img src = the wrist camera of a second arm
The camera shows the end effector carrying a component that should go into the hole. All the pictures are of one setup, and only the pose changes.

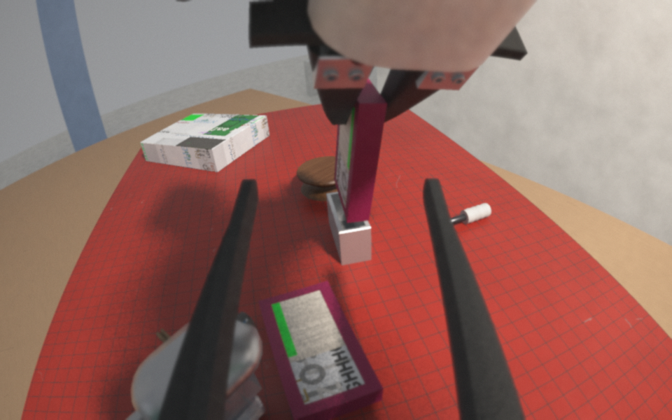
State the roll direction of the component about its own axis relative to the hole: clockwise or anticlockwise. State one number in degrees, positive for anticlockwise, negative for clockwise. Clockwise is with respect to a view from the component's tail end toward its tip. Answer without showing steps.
0
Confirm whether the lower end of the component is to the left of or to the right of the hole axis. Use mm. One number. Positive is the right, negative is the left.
2.4
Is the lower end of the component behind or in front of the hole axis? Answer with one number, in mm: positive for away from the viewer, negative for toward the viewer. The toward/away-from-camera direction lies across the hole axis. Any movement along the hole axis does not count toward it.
-8.5

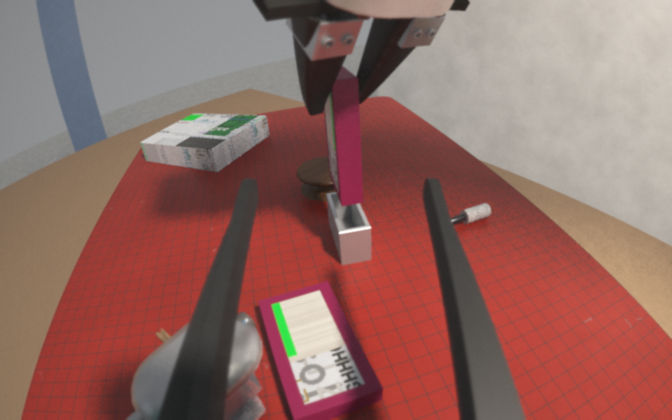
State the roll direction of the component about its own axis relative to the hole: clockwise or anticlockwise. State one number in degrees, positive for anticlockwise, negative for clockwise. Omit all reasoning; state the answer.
0
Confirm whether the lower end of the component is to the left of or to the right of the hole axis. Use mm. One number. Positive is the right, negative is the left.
-0.2
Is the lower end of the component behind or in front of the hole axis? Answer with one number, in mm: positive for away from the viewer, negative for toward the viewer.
-0.4
